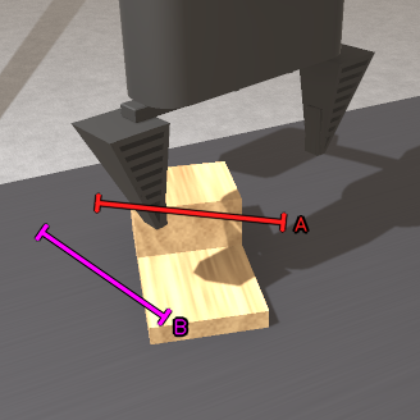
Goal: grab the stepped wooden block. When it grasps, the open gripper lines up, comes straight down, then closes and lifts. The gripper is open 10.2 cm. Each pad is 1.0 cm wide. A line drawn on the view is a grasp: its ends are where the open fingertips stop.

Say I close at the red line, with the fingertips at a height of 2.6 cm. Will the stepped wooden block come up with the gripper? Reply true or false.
true
